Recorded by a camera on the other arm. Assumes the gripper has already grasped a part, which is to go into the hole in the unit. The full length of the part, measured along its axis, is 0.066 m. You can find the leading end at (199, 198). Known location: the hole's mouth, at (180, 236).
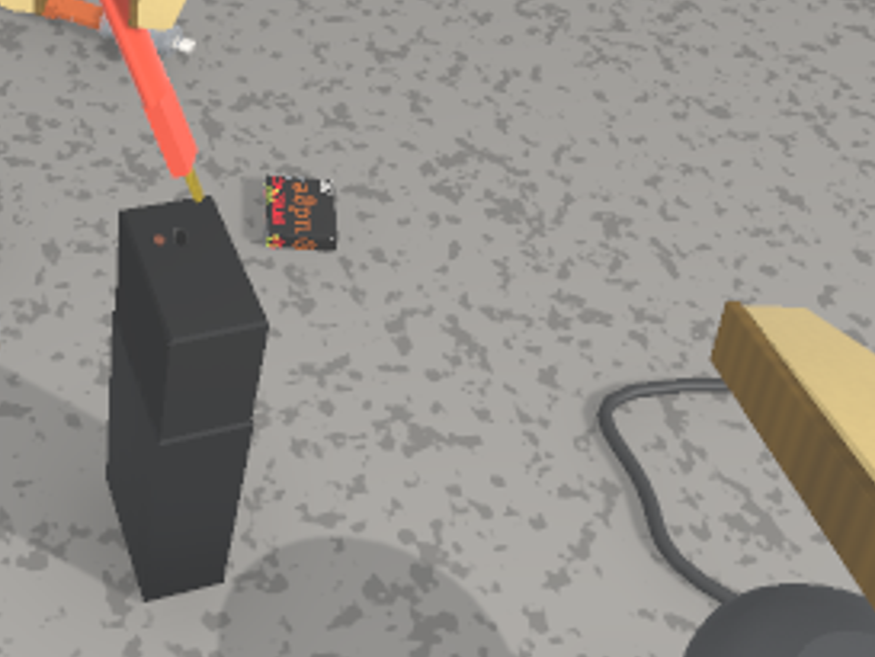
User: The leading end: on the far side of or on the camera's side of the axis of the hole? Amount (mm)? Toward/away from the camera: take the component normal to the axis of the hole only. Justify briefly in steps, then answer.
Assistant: Leading end at (199, 198), hole at (180, 236)
Gap along the axis ≈ 14.8 mm
Pushed straight in, it lands at (193, 255)
Its miss has a component of 16.7 px towards the camera
Scale that way ≈ 3.92 px/mm
Offset = 16.7 / 3.92 = 4.3 mm
Final answer: 4.3 mm to the camera's side
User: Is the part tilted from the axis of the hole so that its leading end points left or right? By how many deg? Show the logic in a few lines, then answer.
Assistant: Leading end at (199, 198)
30 mm back along its center line: (138, 48)
If it were straight, that would be at (214, 65)
The difference has a component of 78.8 px left
At about 6.19 px/mm, that's 78.8 / 6.19 = 12.7 mm
Its upper end leans asin(12.7 / 30) = 25° that way, so its leading end points right
Final answer: 25 deg right
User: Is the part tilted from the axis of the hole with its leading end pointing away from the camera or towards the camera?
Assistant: towards
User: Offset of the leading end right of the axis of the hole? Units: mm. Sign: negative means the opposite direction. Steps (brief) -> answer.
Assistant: Leading end at (199, 198), hole at (180, 236)
Gap along the axis ≈ 14.8 mm
Pushed straight in, it lands at (193, 255)
Its miss has a component of 14.5 px right
Scale that way ≈ 5.35 px/mm
Offset = 14.5 / 5.35 = 2.7 mm
Final answer: 2.7
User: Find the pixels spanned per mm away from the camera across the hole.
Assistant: 3.9
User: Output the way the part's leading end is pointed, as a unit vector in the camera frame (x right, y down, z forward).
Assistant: [0.36, 0.80, 0.49]
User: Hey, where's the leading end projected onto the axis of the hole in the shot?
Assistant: (186, 180)
